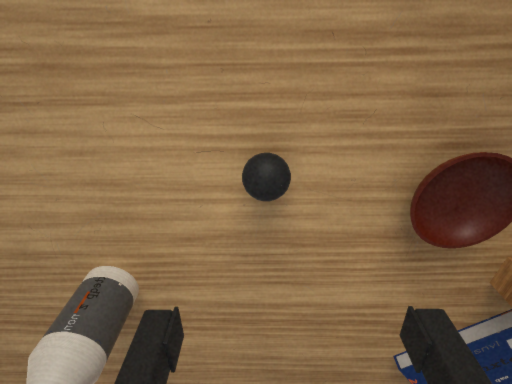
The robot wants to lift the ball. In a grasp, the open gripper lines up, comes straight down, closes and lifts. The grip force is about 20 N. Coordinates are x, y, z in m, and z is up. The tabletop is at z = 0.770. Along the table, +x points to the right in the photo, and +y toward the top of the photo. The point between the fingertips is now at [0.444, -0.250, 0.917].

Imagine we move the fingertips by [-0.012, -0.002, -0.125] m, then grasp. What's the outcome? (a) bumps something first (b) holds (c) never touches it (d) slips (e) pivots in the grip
b

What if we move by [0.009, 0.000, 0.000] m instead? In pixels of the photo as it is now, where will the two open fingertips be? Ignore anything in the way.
[204, 321] and [426, 320]

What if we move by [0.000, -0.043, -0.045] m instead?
[208, 305] and [354, 304]

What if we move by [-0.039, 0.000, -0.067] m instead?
[142, 223] and [288, 221]

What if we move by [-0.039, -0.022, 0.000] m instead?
[95, 355] and [296, 355]

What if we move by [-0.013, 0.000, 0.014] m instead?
[134, 355] and [381, 355]

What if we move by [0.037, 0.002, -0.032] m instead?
[273, 261] and [454, 260]
